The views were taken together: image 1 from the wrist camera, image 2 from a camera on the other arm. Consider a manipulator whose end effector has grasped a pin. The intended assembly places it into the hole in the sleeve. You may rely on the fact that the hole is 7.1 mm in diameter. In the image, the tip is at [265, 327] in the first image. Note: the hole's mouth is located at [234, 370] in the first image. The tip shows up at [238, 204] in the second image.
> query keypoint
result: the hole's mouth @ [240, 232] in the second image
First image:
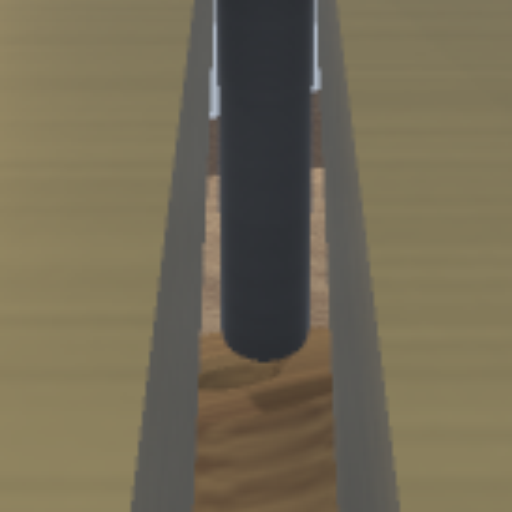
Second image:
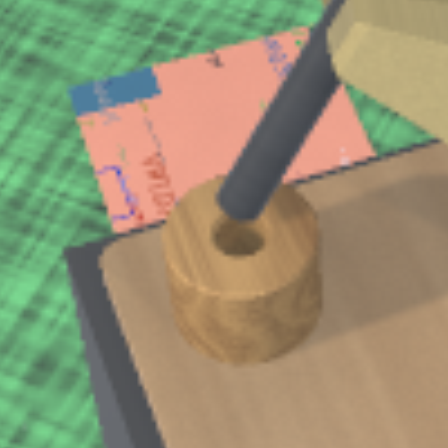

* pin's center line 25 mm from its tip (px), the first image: [265, 50]
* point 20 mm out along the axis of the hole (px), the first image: [201, 103]
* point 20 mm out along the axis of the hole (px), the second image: [231, 139]
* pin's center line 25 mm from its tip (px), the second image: [316, 73]
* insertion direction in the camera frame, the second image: [0.04, 0.63, 0.78]
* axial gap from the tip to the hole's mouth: 2.8 mm
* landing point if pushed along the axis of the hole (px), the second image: [239, 217]
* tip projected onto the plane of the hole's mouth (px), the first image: [270, 365]
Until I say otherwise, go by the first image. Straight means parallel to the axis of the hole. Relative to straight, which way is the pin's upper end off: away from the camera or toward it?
Its upper end is off toward the camera.
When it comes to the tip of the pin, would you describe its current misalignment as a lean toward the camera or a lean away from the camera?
Away
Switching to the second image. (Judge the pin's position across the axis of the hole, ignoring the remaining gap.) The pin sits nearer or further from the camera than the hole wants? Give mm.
Further, 2.8 mm.
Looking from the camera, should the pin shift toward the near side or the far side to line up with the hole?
Near side
